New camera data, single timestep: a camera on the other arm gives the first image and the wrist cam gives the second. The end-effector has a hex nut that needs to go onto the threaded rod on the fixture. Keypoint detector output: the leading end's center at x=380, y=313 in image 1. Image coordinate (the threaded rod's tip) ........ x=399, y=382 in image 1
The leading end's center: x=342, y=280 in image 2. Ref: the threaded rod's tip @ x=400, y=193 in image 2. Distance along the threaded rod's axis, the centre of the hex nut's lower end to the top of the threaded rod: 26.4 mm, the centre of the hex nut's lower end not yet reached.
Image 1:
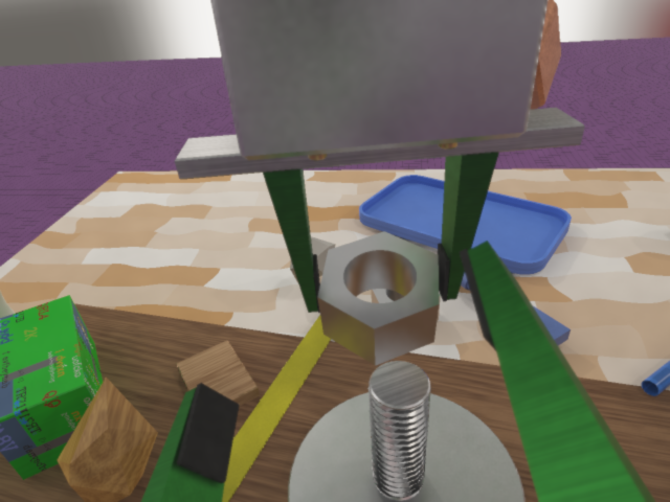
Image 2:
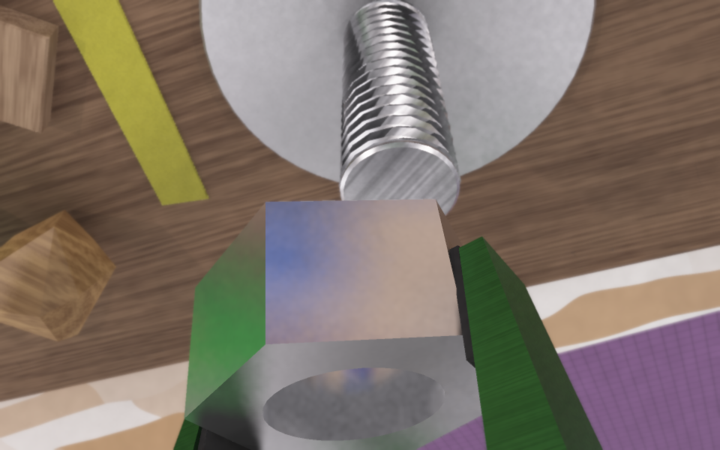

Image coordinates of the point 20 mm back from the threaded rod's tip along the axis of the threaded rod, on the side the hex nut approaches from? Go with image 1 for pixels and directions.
x=399, y=344

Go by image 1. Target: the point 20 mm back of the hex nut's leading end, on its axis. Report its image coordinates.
x=379, y=276

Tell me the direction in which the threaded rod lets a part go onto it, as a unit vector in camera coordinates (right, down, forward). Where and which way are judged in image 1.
[0.06, 0.82, 0.57]

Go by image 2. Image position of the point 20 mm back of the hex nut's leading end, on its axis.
x=354, y=405

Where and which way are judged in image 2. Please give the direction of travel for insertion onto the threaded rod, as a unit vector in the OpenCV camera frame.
[-0.01, -0.68, 0.73]

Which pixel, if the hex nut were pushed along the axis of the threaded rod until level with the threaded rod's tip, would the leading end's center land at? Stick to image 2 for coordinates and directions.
x=344, y=174

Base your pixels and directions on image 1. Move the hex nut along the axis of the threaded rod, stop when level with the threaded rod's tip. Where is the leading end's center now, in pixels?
x=381, y=363

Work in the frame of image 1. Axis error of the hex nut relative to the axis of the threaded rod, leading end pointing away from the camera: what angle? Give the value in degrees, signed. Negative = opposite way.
9.9

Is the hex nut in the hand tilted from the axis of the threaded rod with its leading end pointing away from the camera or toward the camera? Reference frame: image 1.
Away

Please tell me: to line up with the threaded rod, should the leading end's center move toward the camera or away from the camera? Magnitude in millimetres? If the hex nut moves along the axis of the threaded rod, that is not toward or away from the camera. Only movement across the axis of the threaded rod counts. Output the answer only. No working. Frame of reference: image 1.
Toward, 9.2 mm

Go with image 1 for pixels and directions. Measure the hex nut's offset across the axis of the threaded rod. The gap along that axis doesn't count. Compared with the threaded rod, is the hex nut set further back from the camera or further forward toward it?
Further back

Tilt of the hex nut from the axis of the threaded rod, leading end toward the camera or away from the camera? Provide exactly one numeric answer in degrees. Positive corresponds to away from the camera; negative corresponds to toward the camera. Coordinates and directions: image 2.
-8.6

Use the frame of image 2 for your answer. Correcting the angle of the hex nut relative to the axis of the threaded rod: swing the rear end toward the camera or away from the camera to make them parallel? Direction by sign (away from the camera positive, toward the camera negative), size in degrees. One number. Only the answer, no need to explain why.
-8.6
